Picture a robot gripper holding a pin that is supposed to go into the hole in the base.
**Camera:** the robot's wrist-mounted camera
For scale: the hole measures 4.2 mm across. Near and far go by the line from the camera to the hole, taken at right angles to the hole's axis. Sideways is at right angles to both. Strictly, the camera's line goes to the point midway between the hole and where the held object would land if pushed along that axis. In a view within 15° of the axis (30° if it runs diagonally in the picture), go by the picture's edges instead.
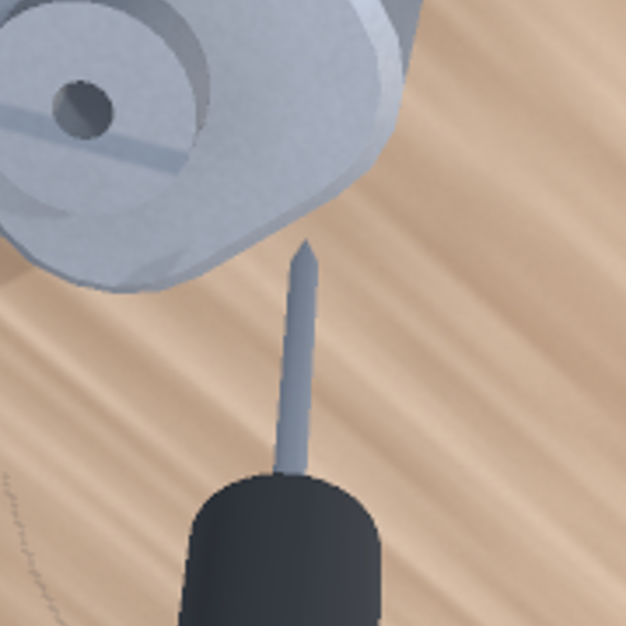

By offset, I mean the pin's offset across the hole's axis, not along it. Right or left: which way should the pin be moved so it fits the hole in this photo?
left

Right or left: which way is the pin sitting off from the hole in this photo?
right

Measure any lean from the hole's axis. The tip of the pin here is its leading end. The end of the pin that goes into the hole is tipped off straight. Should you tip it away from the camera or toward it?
away

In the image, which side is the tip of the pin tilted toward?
Left

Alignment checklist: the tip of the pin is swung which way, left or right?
left

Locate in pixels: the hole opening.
[82, 110]

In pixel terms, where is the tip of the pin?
[305, 241]

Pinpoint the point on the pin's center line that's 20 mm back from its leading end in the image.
[292, 435]

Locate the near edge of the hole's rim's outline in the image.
[93, 84]

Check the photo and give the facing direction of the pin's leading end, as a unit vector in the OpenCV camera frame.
[0.06, -0.55, 0.84]

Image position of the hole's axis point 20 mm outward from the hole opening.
[2, 244]

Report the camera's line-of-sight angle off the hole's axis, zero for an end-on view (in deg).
27 deg

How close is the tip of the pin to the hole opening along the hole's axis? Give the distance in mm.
5.4 mm

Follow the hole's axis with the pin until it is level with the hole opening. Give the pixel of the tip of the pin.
[316, 205]
